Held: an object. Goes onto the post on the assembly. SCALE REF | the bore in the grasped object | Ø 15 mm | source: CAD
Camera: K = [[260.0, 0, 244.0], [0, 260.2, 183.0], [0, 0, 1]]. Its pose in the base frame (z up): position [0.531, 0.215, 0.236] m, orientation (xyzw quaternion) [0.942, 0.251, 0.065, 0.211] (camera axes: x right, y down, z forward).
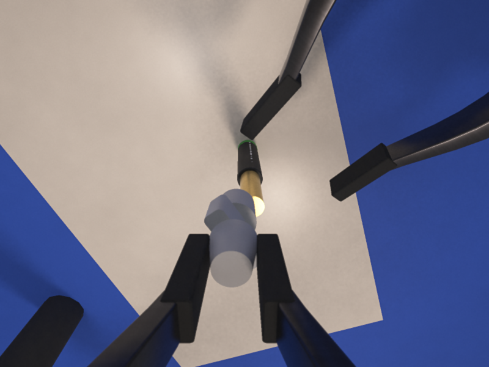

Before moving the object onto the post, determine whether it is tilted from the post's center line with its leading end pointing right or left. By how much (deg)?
right, 0.7°
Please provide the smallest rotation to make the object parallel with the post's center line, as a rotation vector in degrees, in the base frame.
[7, 5, 0]
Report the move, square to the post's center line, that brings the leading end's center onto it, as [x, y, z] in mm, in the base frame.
[8.8, 2.9, 0.0]
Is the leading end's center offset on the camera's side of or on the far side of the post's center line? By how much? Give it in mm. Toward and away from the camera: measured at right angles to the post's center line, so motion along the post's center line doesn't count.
camera's side, 2.2 mm
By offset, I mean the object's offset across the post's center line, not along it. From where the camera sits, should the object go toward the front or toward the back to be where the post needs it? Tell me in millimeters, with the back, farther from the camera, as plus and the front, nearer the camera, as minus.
+2.2 mm
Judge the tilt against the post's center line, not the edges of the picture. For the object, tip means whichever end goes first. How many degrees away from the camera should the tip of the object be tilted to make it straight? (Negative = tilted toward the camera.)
-8.7°
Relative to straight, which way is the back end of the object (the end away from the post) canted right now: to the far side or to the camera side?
Camera side
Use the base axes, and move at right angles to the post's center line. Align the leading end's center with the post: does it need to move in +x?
yes
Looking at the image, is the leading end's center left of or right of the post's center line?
left
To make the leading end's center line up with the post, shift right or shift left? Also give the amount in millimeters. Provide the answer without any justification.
right, 9.0 mm
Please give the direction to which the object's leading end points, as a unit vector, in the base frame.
[0.09, -0.12, -0.99]
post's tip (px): [252, 207]
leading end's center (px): [236, 206]
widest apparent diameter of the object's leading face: 37 px
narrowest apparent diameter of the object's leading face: 34 px
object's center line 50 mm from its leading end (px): [232, 254]
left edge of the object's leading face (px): [218, 206]
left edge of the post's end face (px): [240, 207]
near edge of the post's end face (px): [252, 196]
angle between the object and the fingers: 0.0°
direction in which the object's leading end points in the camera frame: [0.00, -0.29, 0.96]
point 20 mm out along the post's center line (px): [254, 227]
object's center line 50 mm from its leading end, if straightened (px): [234, 270]
